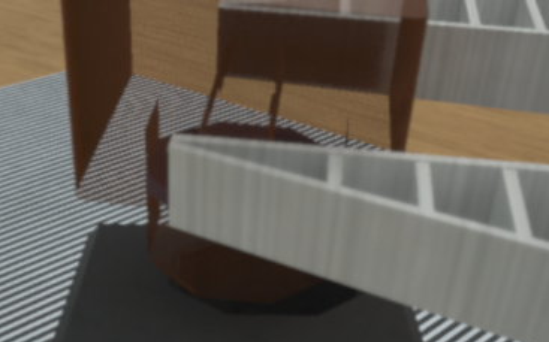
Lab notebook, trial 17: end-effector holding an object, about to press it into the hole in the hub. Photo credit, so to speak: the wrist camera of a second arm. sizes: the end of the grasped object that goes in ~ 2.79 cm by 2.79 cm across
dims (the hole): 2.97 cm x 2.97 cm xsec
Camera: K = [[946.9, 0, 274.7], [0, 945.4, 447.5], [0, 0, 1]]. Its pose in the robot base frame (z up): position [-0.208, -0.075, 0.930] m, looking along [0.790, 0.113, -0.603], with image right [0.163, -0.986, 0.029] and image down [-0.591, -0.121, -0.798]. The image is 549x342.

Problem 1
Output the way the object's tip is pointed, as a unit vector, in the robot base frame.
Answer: [0.10, 0.06, -0.99]
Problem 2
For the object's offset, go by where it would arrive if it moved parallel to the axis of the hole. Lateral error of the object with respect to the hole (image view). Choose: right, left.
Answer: Left
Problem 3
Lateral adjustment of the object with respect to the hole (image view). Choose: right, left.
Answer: Right
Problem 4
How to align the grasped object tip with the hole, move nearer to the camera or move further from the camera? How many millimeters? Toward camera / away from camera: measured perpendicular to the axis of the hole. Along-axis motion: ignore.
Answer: 1 mm further
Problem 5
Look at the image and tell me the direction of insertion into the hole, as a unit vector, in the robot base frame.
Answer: [-0.02, 0.00, -1.00]
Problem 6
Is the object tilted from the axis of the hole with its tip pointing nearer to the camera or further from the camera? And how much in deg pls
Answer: 7 degrees further
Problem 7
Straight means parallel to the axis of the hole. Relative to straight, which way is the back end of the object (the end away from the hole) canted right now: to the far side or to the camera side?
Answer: Camera side
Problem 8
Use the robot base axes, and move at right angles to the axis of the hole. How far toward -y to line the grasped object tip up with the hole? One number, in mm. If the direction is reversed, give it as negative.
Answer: +4
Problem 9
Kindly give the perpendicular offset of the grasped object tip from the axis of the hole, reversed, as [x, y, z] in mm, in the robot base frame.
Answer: [1.3, -4.2, 0.0]
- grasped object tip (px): (242, 252)
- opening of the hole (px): (270, 268)
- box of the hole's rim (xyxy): [175, 231, 365, 312]
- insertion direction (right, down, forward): [-0.03, 0.81, 0.58]
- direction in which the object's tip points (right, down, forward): [-0.07, 0.73, 0.68]
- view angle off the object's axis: 59 degrees
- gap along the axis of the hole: 3 mm
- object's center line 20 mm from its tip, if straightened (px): (244, 124)
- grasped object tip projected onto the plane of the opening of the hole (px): (242, 269)
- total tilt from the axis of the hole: 8 degrees
